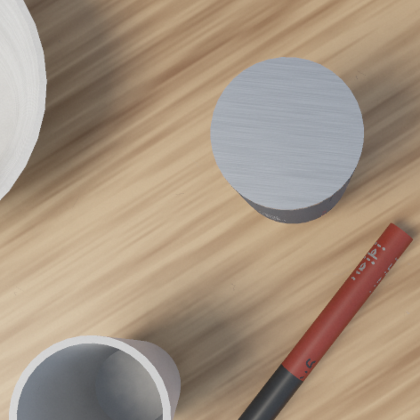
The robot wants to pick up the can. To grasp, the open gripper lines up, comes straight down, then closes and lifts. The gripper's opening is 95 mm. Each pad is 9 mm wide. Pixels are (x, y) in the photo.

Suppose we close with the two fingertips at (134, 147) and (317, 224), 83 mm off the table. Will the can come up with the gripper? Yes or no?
No
